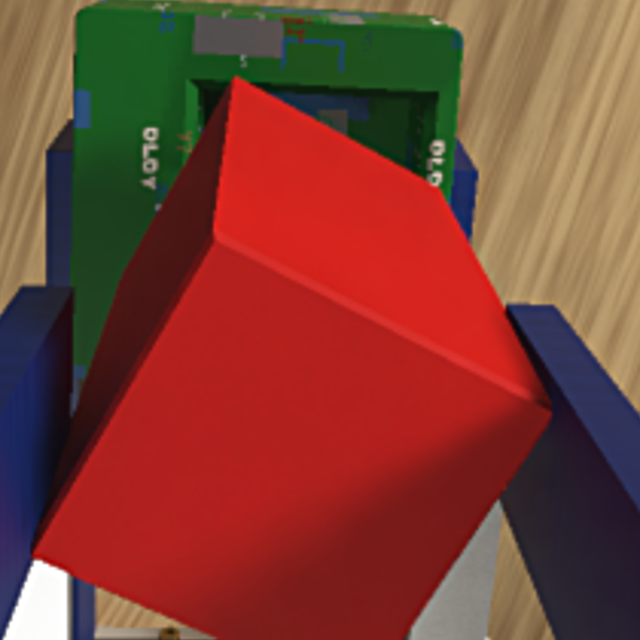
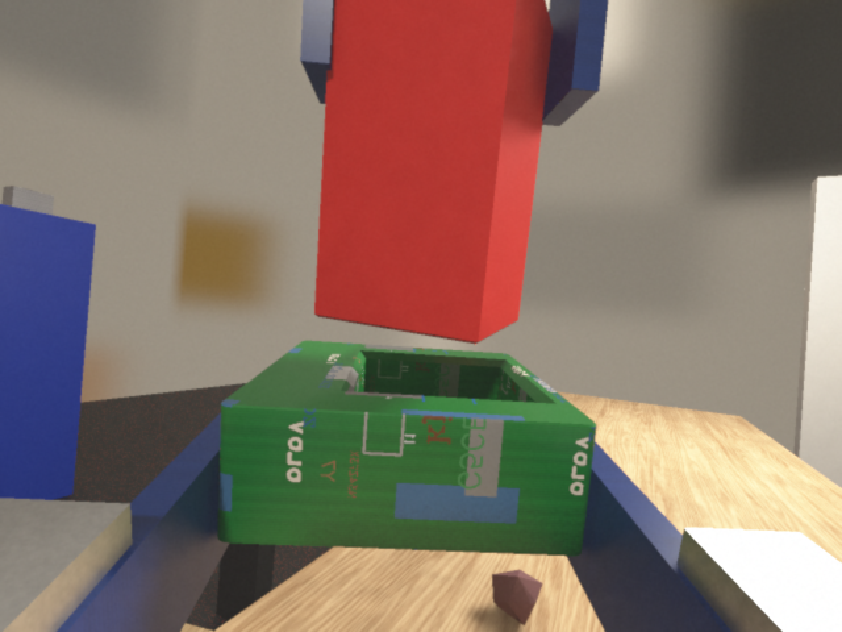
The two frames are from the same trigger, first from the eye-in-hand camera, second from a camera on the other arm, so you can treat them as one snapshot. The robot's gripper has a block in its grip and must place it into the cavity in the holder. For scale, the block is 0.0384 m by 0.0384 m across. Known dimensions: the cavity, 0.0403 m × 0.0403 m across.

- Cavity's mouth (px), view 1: (306, 207)
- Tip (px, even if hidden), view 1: (280, 229)
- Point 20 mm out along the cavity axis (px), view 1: (310, 241)
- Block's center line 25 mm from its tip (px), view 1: (283, 289)
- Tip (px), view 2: (425, 319)
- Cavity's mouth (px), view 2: (440, 372)
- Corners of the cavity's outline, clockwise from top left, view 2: (366, 351), (500, 360), (544, 400), (351, 388)
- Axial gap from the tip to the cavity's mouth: 13 mm
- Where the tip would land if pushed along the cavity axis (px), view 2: (421, 371)
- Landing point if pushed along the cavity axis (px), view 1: (279, 208)

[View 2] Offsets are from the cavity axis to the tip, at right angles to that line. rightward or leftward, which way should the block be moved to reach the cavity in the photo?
rightward

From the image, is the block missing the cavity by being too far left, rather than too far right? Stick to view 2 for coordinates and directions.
Yes

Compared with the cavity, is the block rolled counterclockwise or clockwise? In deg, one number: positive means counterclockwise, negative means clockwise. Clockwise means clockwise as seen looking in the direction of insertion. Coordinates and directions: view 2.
-26.4

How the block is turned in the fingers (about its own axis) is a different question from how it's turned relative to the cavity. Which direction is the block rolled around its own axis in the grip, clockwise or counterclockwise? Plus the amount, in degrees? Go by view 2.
26.4 degrees clockwise

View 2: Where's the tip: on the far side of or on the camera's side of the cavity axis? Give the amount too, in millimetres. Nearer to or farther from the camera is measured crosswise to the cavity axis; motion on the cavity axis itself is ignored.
1 mm to the camera's side

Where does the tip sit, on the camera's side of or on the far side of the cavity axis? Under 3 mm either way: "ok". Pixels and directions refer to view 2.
ok

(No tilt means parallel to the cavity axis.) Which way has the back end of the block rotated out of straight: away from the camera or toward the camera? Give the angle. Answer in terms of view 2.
Toward the camera, 2.7°

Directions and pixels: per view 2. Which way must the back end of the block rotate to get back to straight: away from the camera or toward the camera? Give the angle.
Away from the camera, 2.7°

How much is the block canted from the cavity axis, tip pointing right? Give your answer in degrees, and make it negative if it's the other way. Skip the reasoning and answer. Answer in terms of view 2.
-1.0
